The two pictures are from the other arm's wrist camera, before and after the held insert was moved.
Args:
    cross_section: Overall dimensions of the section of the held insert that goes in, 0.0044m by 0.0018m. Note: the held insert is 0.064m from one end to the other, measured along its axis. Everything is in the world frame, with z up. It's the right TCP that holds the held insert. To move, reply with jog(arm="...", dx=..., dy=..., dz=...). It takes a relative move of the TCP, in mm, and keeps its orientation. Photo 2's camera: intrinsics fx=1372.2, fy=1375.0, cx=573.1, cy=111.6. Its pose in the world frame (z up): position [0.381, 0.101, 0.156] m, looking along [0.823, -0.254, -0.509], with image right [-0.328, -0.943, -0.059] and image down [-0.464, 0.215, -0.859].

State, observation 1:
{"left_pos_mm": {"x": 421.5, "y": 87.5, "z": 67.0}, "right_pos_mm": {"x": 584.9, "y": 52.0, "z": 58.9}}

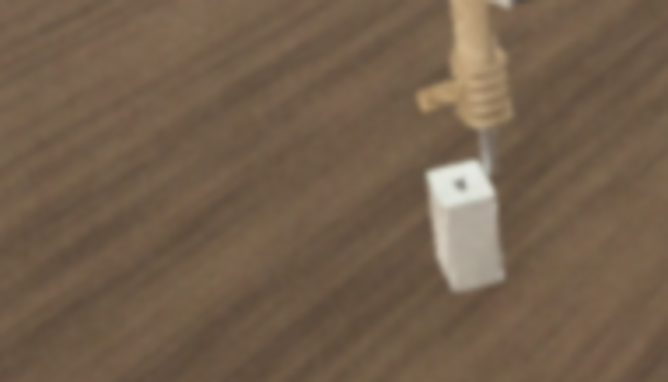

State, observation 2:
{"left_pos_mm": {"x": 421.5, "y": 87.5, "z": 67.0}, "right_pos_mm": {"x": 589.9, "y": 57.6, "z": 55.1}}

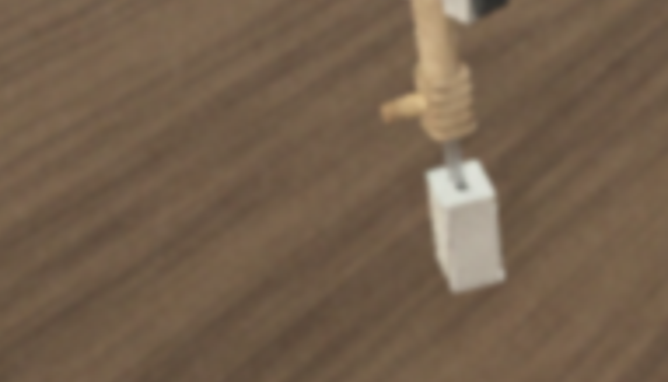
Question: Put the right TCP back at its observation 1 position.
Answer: jog(arm="right", dx=-5.0, dy=-5.6, dz=3.8)
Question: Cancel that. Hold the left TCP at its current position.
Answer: jog(arm="left", dx=0.0, dy=0.0, dz=0.0)
